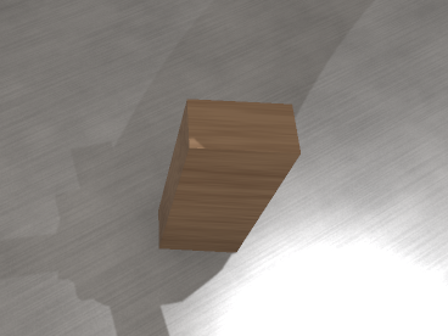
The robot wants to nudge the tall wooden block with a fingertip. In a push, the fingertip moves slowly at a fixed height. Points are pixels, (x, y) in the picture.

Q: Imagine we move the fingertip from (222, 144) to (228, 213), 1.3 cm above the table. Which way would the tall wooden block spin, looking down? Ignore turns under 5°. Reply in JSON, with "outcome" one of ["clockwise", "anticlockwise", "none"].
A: {"outcome": "clockwise"}
